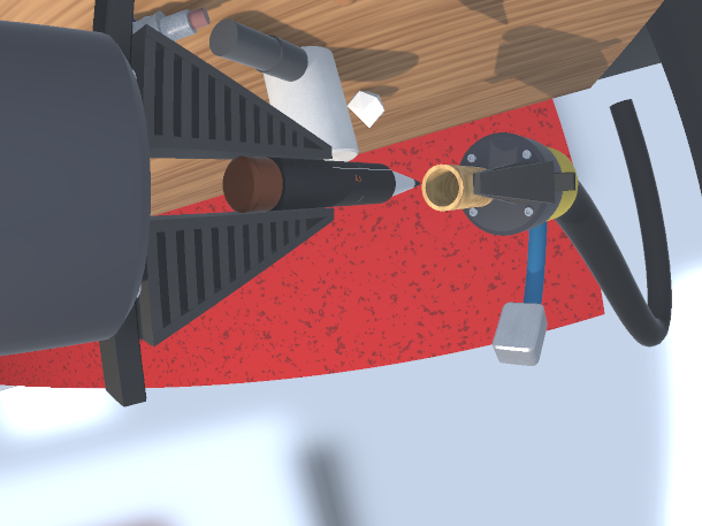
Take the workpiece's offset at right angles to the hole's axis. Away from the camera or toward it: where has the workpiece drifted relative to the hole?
Away from it

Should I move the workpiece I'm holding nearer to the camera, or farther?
I should move it nearer.

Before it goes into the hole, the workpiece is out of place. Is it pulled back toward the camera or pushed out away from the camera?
Pushed out

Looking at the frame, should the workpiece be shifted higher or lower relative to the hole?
Lower

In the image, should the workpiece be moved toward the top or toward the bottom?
Bottom

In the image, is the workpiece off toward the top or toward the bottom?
Top

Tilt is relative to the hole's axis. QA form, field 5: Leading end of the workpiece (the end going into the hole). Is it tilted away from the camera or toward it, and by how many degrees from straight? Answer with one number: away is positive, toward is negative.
3°

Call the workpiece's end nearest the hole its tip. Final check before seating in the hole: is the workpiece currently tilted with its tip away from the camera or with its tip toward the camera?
It is tilted with its tip 3° away from the camera.
